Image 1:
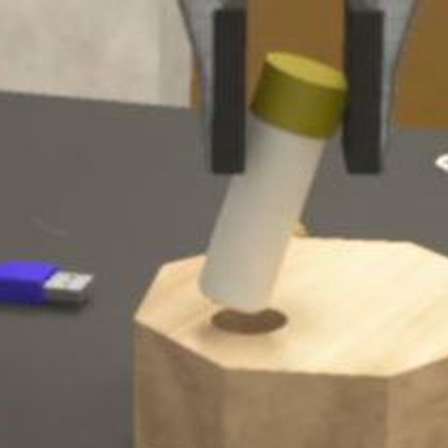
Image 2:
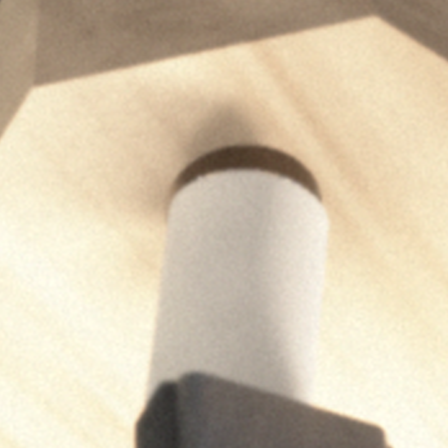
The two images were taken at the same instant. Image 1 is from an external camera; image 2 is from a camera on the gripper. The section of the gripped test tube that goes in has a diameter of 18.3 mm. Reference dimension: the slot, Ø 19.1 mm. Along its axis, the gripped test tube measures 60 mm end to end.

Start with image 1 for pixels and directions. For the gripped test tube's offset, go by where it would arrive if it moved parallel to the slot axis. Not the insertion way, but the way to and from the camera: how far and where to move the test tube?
1.9 mm farther from the camera
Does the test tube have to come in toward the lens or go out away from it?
out
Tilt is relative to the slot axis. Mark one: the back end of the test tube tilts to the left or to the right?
right
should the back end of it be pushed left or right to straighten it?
left
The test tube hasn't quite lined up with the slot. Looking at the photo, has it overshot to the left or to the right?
It has overshot to the left.
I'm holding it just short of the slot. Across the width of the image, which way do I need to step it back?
To the right.
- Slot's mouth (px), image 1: (249, 319)
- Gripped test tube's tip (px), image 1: (231, 296)
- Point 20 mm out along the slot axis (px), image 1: (250, 242)
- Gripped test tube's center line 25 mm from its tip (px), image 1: (263, 202)
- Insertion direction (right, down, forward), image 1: [-0.03, 0.98, 0.18]
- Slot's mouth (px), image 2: (242, 210)
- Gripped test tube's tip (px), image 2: (248, 214)
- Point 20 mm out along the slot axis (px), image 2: (251, 326)
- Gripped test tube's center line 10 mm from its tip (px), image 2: (240, 289)
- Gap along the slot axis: 6.7 mm
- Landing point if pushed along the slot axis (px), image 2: (246, 177)
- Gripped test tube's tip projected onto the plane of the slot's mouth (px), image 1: (231, 322)
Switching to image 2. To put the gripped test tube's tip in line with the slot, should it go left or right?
Left
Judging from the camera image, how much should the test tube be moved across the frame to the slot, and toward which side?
0.7 mm toward the left
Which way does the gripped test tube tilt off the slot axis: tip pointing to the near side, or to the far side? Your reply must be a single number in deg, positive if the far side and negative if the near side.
-15
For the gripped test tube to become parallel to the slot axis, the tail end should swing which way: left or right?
Right
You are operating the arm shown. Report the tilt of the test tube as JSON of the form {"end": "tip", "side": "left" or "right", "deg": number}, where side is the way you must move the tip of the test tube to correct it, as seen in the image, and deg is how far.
{"end": "tip", "side": "left", "deg": 9}
